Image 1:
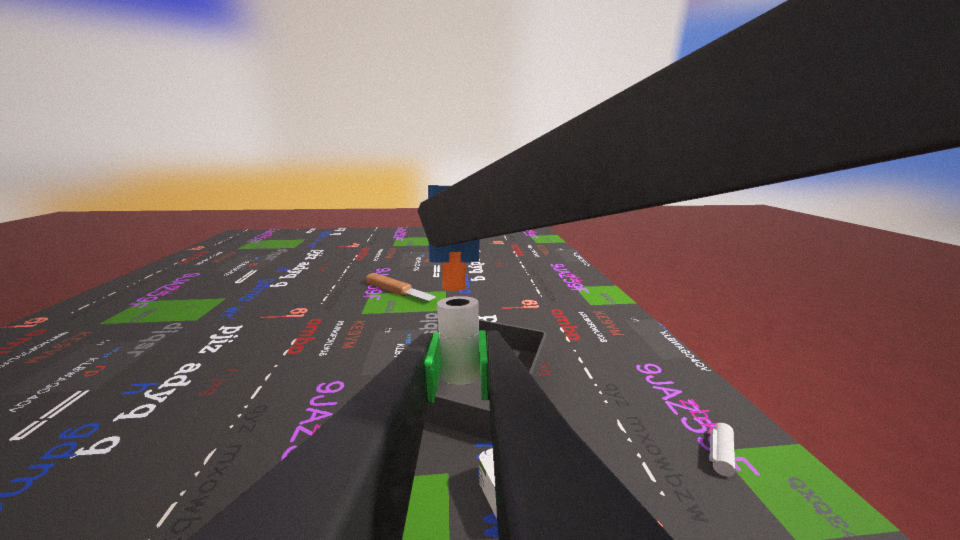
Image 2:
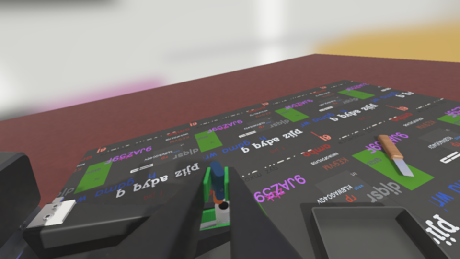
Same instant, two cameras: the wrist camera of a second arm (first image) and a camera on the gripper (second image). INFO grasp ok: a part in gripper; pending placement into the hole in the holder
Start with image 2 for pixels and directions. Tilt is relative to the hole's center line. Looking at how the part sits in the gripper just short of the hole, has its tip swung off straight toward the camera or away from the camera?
Its tip has swung 3° away from the camera.
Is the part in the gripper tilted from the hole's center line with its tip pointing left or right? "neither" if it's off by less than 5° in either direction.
neither
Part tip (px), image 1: (454, 287)
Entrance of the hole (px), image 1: (457, 302)
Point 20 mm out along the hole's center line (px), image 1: (454, 236)
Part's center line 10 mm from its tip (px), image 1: (454, 254)
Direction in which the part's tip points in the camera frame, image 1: [-0.02, 0.97, 0.23]
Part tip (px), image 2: (218, 200)
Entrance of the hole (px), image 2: (223, 205)
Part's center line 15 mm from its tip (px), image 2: (217, 184)
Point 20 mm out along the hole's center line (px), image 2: (222, 184)
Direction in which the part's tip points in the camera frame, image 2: [-0.01, 0.87, 0.48]
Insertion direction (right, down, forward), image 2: [0.01, 0.90, 0.44]
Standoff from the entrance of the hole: 5.5 mm
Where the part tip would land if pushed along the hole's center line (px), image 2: (218, 205)
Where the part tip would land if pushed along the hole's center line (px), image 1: (454, 305)
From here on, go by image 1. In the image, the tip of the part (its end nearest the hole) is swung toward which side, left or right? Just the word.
left
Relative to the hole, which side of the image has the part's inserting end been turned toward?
Left
